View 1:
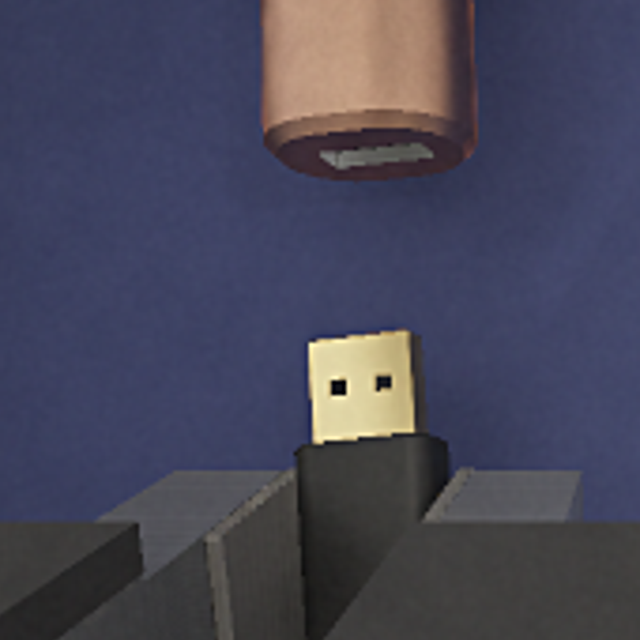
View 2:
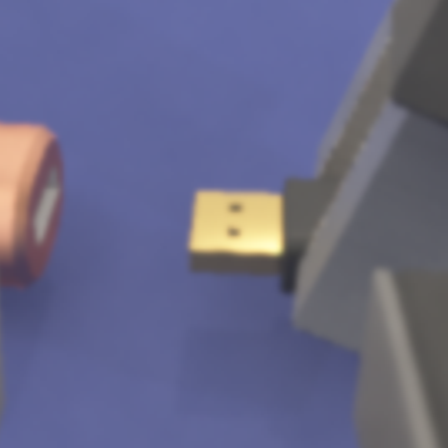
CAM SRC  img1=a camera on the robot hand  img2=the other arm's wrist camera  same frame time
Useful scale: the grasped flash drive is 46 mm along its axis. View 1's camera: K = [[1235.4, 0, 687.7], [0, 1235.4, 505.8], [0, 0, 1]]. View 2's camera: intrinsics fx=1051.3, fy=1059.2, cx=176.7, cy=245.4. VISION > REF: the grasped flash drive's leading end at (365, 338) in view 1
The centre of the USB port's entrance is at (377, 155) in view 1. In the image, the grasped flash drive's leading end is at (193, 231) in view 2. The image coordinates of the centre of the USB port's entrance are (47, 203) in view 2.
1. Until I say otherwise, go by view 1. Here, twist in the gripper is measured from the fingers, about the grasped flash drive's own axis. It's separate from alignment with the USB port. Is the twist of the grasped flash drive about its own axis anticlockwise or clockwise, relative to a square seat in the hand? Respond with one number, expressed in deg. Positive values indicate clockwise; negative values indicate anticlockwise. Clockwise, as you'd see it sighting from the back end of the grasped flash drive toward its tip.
-9
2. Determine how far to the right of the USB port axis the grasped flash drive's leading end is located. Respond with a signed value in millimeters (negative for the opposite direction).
-2
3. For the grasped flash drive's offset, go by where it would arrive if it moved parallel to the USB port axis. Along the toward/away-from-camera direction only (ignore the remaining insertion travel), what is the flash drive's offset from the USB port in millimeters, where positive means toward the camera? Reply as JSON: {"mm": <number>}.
{"mm": -2}
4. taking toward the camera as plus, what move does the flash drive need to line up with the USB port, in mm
+2 mm
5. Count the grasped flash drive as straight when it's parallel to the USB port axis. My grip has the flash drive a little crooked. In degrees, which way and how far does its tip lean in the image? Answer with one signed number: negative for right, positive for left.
2°
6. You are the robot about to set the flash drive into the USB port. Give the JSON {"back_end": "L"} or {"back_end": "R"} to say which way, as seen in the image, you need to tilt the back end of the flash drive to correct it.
{"back_end": "L"}
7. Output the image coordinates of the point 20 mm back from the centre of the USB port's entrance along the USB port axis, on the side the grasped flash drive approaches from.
(381, 328)
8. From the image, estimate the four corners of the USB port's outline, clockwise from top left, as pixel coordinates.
(316, 153), (420, 142), (436, 156), (336, 167)
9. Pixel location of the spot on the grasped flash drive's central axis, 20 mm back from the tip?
(376, 513)
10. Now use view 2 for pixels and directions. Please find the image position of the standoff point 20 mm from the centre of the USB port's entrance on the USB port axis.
(189, 213)
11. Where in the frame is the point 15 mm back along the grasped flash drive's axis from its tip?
(304, 235)
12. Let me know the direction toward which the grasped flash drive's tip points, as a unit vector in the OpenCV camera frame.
[-1.00, -0.04, 0.09]
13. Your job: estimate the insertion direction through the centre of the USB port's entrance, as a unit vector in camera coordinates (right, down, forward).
[-0.99, -0.07, 0.12]
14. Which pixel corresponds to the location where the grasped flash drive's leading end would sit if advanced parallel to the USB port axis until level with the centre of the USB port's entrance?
(43, 220)
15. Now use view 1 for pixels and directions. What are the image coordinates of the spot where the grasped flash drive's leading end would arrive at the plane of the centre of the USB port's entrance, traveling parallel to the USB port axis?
(360, 160)
